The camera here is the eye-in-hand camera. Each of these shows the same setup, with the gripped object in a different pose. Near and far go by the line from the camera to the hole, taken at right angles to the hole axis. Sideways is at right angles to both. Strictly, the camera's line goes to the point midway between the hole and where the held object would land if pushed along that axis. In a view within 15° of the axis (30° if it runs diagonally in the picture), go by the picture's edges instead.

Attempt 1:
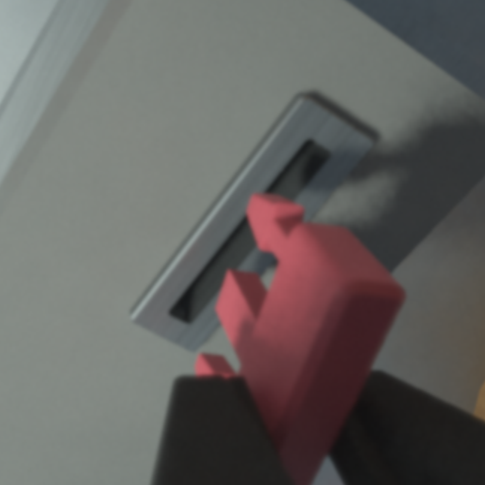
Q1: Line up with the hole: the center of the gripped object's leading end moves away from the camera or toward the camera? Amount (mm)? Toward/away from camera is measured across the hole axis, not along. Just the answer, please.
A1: Toward, 2.6 mm
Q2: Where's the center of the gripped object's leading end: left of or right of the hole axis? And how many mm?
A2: Left, 5.2 mm
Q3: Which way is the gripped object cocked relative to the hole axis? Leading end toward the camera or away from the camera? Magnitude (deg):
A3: Toward, 1°
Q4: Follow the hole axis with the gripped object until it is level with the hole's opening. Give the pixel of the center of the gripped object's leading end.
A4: (222, 265)

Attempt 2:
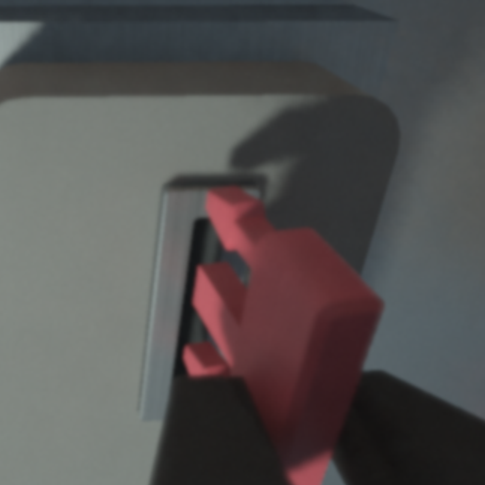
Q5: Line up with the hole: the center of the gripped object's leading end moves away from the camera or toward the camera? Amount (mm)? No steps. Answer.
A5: Away, 7.3 mm
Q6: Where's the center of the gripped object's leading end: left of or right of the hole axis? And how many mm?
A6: Right, 4.4 mm
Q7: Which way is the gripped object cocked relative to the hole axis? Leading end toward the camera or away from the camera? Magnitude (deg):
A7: Toward, 7°
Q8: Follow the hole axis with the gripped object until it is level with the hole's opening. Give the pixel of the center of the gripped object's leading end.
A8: (205, 273)

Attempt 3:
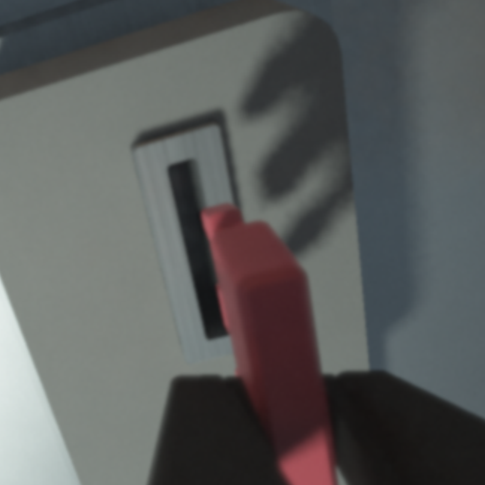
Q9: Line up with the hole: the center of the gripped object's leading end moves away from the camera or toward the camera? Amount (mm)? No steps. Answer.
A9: Toward, 1.6 mm
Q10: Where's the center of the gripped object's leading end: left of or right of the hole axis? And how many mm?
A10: Right, 1.7 mm
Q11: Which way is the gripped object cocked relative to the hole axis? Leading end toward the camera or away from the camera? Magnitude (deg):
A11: Away, 5°
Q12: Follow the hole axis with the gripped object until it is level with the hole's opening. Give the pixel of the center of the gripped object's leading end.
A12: (214, 258)

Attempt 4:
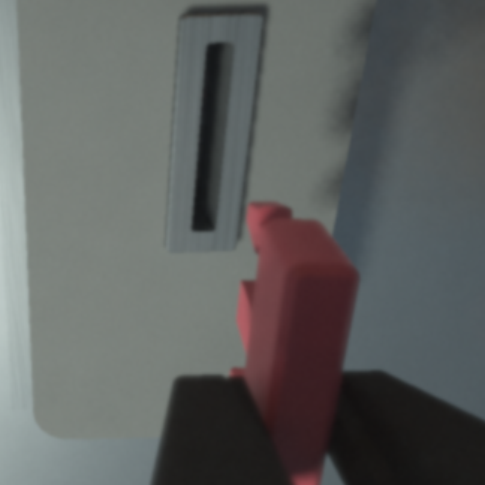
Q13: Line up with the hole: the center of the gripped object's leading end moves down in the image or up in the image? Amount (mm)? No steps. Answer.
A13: Up, 16.3 mm
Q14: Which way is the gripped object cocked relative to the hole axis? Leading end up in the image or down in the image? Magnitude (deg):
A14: Down, 2°
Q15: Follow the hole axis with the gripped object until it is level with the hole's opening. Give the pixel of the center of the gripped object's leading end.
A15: (206, 222)

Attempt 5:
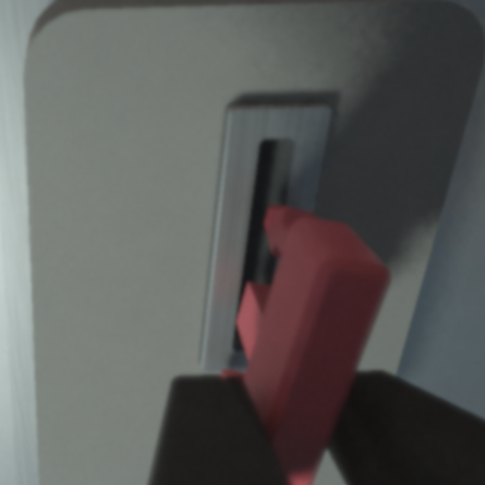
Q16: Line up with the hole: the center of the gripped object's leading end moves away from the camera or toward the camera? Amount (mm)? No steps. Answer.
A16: Toward, 6.7 mm
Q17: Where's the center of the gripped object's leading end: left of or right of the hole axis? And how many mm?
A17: Left, 4.4 mm
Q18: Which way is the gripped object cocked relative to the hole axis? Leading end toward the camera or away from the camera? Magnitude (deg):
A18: Away, 8°
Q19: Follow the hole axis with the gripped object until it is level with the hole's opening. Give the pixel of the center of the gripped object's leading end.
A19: (253, 297)

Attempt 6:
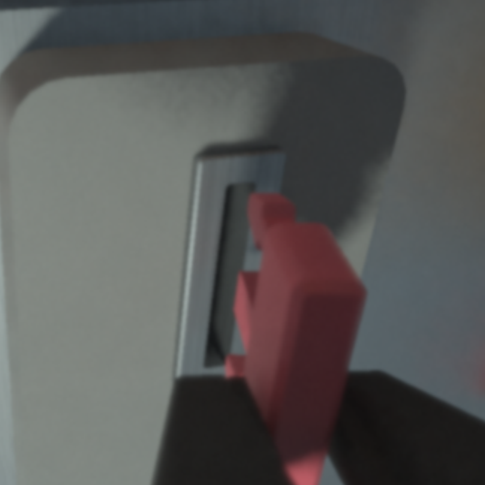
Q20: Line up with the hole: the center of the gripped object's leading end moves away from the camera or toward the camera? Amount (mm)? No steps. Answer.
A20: Away, 3.2 mm
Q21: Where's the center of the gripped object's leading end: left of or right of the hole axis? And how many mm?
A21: Right, 2.2 mm
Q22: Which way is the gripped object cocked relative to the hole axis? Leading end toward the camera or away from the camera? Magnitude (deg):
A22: Away, 11°
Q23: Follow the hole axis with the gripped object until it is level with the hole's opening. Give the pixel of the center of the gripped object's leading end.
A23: (228, 263)

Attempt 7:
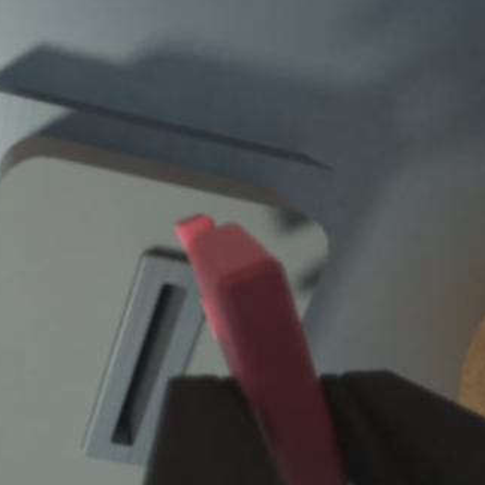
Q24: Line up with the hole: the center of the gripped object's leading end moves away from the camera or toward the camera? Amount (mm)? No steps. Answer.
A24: Away, 15.9 mm
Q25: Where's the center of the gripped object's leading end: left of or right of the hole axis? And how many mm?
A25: Right, 16.0 mm
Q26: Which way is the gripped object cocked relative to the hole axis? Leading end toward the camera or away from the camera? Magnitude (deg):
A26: Away, 2°
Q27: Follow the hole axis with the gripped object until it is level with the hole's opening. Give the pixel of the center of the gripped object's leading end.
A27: (191, 267)

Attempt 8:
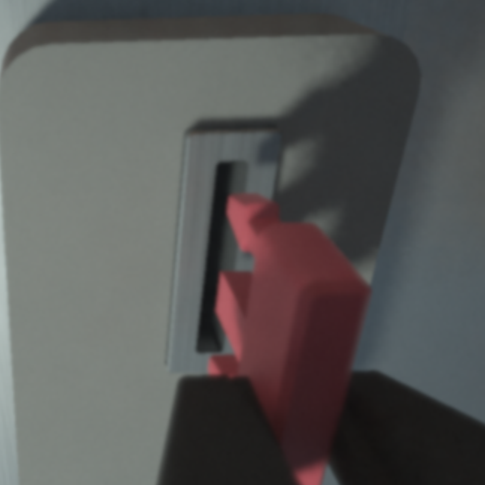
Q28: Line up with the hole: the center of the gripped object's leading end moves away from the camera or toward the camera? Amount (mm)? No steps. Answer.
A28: 0.0 mm
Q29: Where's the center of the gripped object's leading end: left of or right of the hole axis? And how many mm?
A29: 0.0 mm
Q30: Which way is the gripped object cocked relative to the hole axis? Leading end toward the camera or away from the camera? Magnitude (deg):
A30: 0°
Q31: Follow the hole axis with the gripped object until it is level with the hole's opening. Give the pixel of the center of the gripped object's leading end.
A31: (219, 264)
